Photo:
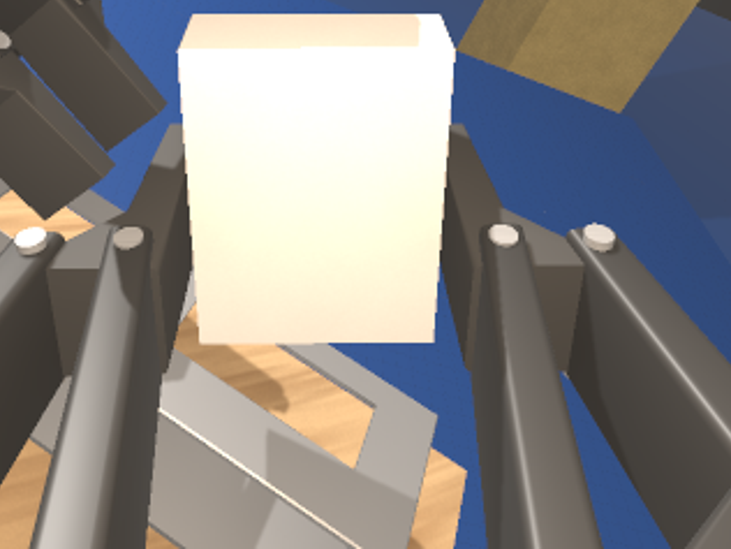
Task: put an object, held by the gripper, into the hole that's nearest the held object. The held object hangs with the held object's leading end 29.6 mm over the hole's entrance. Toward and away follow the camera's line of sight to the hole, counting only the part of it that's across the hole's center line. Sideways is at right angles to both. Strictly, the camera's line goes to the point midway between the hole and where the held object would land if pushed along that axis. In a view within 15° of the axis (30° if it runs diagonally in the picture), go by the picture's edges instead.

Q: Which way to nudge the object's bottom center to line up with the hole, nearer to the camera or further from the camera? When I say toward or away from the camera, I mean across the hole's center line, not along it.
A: further
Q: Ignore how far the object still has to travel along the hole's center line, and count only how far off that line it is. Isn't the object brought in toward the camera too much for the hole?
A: Yes
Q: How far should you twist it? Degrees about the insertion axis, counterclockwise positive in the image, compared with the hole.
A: -20.5
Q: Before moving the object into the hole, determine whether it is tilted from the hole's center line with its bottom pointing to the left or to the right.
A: right
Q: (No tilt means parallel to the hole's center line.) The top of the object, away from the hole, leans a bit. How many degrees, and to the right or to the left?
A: 22.5° to the left
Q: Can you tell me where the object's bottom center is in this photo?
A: (316, 315)
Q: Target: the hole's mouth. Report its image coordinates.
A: (273, 374)
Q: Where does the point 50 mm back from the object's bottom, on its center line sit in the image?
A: (316, 112)
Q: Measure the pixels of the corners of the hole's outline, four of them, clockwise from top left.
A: (203, 291), (376, 405), (354, 471), (165, 342)
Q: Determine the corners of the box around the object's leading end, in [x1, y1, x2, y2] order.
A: [199, 287, 433, 345]
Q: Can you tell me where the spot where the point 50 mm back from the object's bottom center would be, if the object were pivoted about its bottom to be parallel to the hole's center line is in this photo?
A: (418, 139)
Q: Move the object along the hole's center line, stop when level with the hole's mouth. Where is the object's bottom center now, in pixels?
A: (267, 400)
